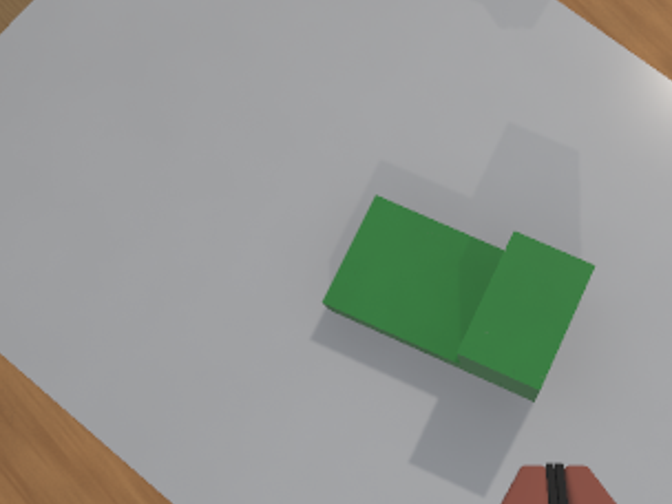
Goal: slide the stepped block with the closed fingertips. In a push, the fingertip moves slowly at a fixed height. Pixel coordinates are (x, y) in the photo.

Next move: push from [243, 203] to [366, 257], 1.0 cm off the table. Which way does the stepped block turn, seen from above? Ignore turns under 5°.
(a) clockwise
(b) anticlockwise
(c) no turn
c
